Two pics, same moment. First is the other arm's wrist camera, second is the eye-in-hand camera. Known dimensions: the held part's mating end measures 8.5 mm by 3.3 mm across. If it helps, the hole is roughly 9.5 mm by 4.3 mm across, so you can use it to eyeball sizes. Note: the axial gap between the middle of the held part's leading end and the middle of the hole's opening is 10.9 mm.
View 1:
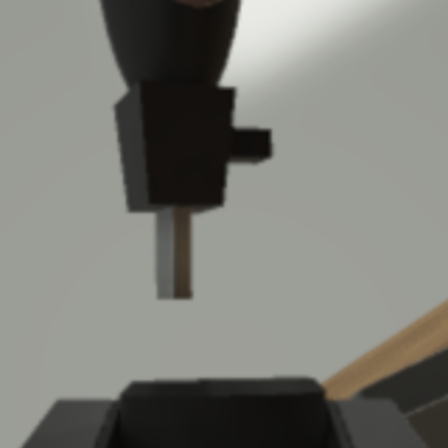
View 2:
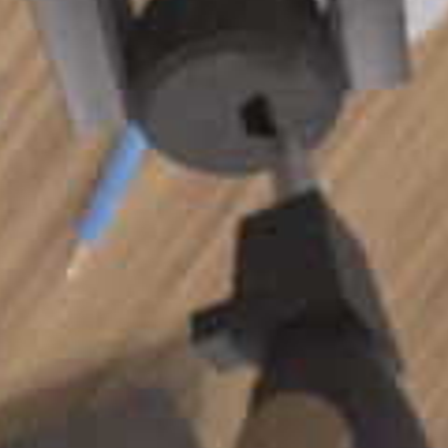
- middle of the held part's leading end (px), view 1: [175, 300]
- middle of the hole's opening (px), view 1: [206, 379]
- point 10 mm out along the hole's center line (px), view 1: [205, 309]
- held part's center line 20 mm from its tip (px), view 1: [173, 147]
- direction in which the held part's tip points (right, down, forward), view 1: [0.01, 0.99, 0.11]
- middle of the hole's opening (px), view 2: [257, 119]
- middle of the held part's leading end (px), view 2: [289, 150]
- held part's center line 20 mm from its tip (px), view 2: [310, 298]
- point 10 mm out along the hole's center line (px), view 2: [265, 181]
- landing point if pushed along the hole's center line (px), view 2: [278, 83]
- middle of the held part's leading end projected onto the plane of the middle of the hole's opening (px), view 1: [177, 381]

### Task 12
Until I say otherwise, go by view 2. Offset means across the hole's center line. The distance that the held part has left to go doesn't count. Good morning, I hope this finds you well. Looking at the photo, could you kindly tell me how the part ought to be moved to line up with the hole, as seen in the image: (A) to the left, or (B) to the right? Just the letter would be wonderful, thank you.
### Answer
A

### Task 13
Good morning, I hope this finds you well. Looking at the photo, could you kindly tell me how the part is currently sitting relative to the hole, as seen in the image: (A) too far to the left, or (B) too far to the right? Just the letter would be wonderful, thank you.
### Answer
B

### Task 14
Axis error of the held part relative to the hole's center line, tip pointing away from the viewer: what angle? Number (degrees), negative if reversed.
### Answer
+4.6

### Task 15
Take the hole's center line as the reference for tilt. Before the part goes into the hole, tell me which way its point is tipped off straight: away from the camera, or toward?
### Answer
Away

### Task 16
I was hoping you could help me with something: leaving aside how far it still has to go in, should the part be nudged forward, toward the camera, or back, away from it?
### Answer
back

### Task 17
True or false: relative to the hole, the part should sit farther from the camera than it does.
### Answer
True

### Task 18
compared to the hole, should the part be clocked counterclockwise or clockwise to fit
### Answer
clockwise
